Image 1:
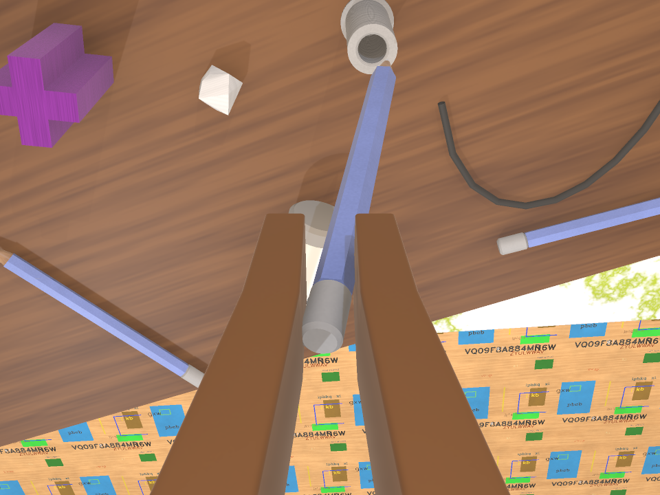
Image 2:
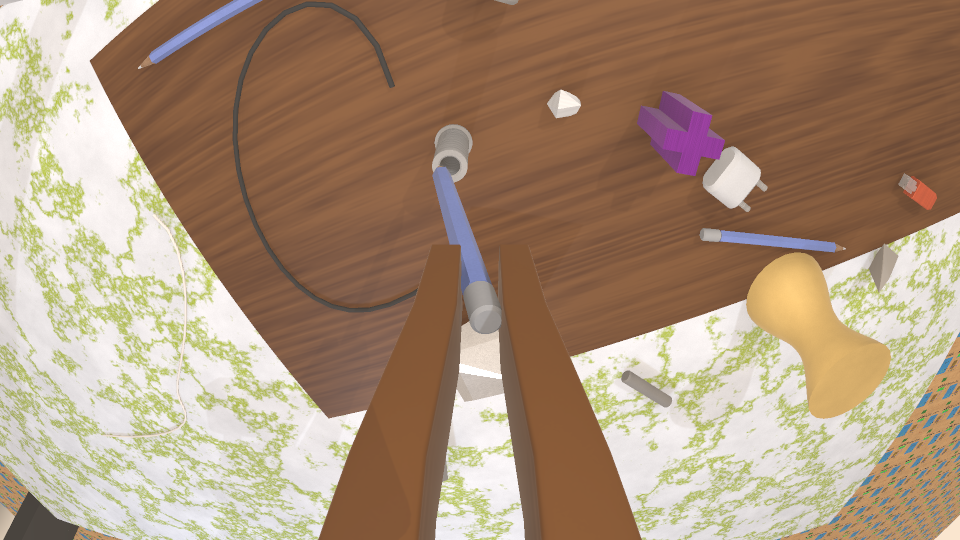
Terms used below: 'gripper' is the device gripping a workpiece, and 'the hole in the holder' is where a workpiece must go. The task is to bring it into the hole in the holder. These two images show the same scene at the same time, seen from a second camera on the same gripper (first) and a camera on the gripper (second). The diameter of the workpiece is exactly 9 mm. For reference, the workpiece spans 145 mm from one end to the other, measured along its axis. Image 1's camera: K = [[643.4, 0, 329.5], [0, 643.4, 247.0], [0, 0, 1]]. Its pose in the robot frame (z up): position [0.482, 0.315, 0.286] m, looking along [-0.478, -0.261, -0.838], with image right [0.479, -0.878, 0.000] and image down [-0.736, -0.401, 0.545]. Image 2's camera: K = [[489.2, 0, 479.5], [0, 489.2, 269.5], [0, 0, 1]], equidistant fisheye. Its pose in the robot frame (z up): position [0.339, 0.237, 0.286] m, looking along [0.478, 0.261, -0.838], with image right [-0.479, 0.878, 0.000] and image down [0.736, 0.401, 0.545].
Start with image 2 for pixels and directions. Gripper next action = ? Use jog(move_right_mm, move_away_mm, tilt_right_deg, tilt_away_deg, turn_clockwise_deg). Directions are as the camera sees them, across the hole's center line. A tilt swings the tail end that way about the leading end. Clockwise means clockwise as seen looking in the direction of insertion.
jog(5.7, 1.2, -8, 7, 0)
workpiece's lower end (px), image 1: (387, 59)
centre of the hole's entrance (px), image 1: (372, 49)
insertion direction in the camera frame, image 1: [0.00, -0.54, 0.84]
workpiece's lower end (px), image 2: (438, 166)
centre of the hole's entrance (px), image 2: (449, 166)
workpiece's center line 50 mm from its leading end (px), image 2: (448, 197)
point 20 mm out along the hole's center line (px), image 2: (447, 181)
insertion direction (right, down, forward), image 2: [0.00, -0.54, 0.84]
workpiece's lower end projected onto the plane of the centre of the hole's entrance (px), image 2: (439, 162)
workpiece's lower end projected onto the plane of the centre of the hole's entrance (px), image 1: (386, 55)

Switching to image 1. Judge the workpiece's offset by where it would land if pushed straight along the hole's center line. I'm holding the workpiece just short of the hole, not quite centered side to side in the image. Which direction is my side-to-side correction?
Leftward.

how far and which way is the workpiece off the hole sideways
4.6 mm right
